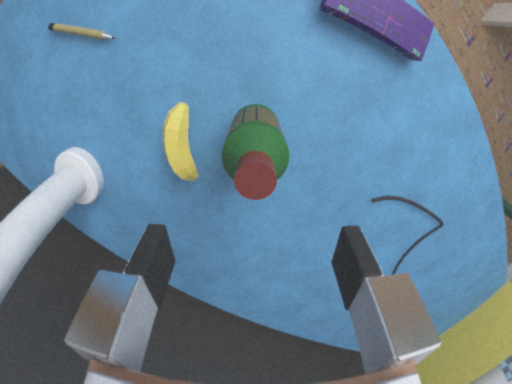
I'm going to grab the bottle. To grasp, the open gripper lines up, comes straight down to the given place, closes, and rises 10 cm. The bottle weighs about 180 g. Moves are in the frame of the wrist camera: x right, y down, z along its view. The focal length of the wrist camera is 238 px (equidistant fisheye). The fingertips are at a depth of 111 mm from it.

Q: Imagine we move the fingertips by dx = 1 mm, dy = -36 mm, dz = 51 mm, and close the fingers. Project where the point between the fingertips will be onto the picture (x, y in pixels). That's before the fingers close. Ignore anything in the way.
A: [256, 176]

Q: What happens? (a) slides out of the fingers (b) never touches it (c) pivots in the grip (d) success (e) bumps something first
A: d

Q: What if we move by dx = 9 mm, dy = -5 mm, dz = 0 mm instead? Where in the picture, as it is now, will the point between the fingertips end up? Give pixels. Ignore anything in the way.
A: [272, 236]

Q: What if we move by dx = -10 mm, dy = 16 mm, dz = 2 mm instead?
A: [232, 276]

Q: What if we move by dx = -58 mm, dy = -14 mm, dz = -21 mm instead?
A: [117, 220]

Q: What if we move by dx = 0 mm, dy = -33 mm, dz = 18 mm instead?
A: [253, 179]
